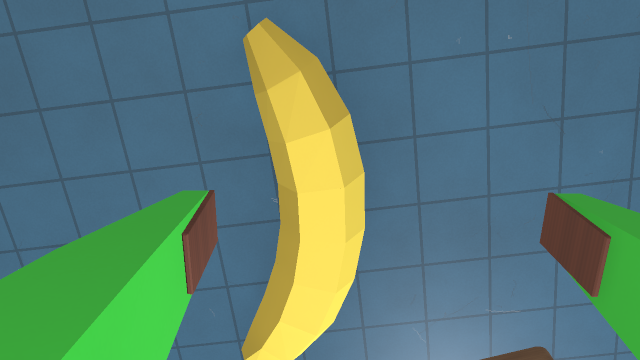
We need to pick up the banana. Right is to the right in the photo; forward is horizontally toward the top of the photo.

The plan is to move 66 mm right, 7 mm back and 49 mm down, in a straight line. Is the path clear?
Yes.
